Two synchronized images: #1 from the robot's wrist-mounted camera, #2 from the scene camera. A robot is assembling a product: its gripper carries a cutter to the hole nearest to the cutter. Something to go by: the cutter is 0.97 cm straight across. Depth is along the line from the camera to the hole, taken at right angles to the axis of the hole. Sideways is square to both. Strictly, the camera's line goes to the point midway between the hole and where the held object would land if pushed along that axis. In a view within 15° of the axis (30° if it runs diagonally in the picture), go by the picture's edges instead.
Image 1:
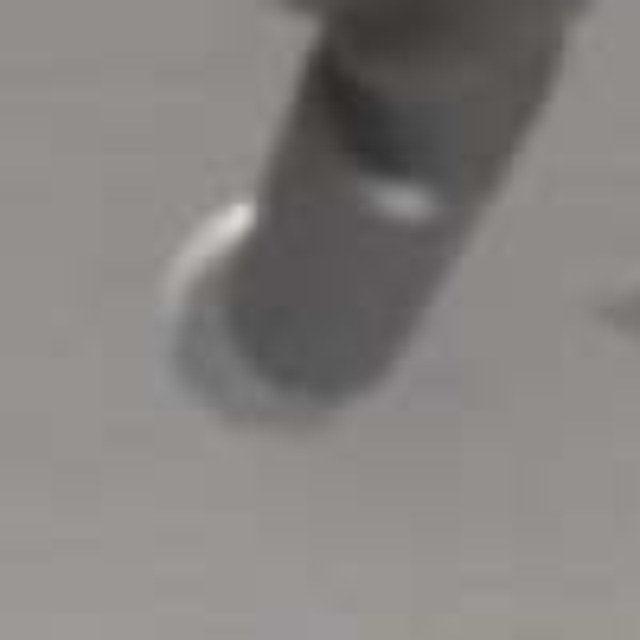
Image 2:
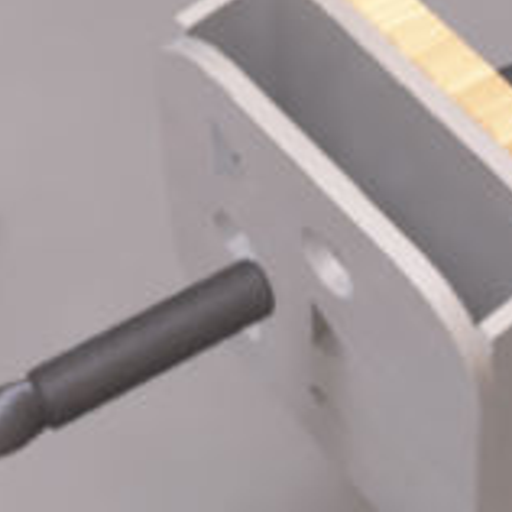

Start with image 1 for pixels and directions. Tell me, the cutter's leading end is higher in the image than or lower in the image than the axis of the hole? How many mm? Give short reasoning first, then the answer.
Leading end at (317, 308), hole at (279, 319)
Gap along the axis ≈ 10.5 mm
Pushed straight in, it lands at (327, 350)
Its miss has a component of 31.4 px down in the image
Scale that way ≈ 18.52 px/mm
Offset = 31.4 / 18.52 = 1.7 mm
So: Lower, 1.7 mm
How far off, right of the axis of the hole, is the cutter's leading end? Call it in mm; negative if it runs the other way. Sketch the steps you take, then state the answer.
Leading end at (317, 308), hole at (279, 319)
Gap along the axis ≈ 10.5 mm
Pushed straight in, it lands at (327, 350)
Its miss has a component of 48.3 px right
Scale that way ≈ 18.88 px/mm
Offset = 48.3 / 18.88 = 2.6 mm
So: +2.6
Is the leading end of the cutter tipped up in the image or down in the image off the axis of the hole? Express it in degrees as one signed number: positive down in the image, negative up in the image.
+1
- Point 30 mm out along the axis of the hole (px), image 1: (240, 183)
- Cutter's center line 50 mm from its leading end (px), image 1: (450, 24)
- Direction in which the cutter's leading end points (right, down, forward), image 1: [-0.12, 0.17, 0.98]
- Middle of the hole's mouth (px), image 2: (325, 262)
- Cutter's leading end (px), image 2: (263, 283)
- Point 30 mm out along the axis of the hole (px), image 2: (174, 373)
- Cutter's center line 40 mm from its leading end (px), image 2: (33, 405)
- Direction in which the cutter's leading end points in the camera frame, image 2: [0.86, -0.36, 0.35]
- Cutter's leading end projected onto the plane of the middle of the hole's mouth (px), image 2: (315, 245)
